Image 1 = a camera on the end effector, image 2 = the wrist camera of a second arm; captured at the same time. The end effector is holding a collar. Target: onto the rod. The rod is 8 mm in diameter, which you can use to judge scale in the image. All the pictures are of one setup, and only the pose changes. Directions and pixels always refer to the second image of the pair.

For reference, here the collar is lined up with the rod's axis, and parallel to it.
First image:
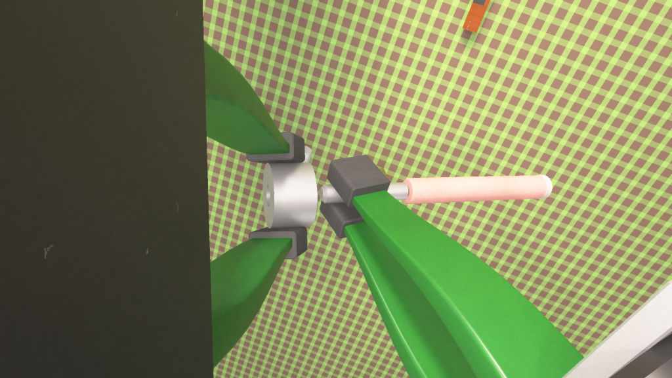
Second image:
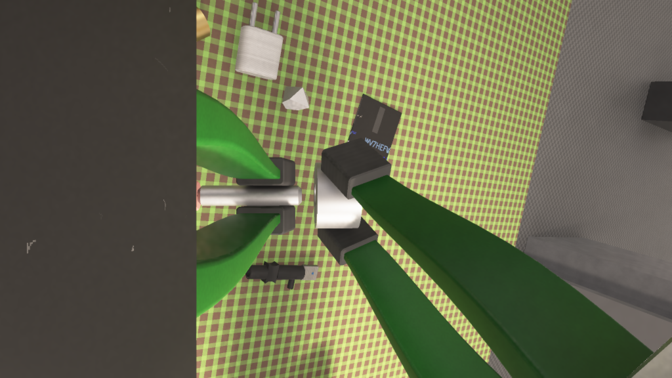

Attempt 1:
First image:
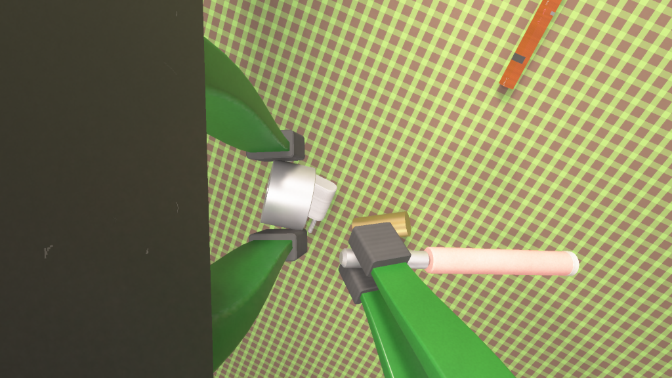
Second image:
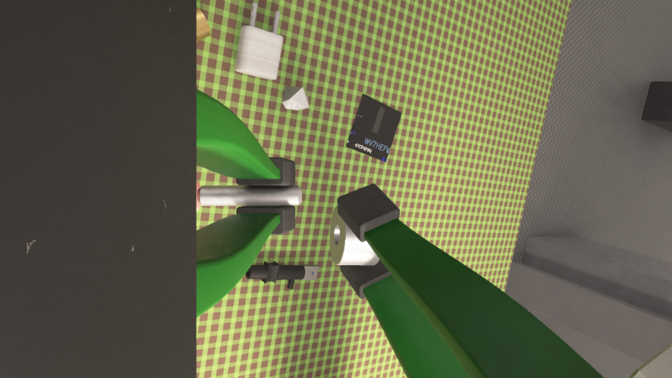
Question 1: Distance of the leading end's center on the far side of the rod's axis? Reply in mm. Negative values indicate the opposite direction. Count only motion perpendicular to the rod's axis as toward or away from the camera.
16.9

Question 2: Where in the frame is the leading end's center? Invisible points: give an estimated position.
(336,234)

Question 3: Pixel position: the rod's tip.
(301,195)

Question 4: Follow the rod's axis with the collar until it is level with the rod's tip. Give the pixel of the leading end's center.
(301,234)

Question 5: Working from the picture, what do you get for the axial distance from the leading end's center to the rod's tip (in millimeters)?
15.6 mm

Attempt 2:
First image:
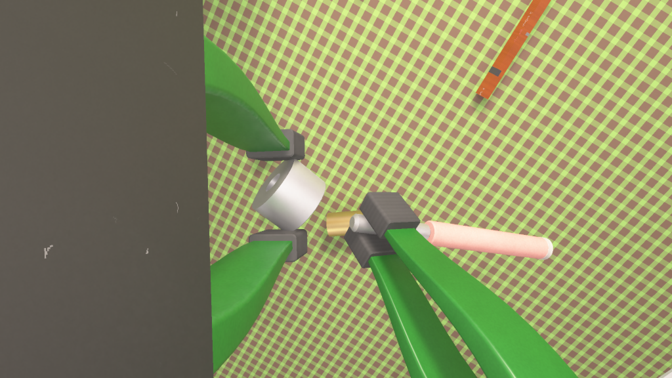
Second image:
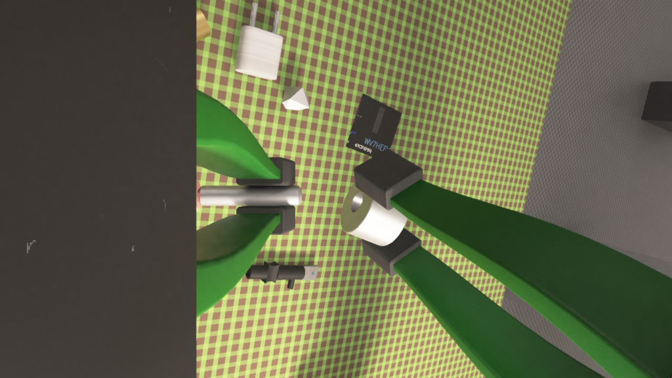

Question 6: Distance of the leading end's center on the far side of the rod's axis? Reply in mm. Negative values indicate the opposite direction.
2.6

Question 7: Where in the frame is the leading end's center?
(356,202)

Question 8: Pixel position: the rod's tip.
(301,195)

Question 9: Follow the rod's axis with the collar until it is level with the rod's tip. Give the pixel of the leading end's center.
(301,202)

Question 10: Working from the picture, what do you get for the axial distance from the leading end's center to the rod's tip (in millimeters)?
22.5 mm

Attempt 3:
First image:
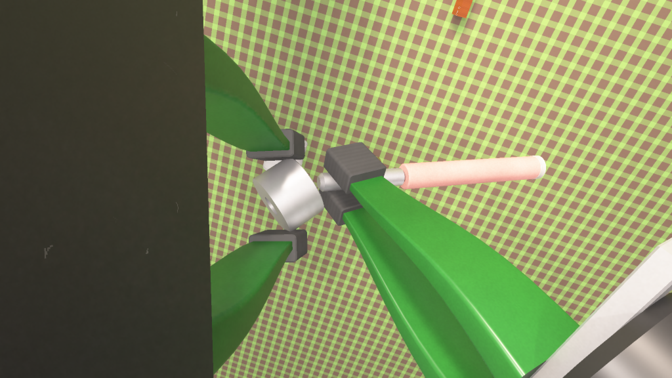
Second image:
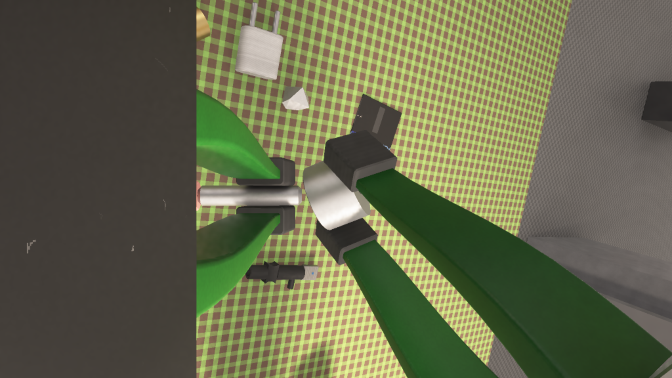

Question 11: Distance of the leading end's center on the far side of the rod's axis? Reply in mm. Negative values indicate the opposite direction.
-1.7

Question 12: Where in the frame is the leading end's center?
(318,198)

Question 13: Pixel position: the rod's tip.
(301,195)

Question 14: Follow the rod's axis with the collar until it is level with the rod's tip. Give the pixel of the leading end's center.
(301,198)

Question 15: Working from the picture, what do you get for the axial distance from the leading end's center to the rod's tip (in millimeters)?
6.4 mm
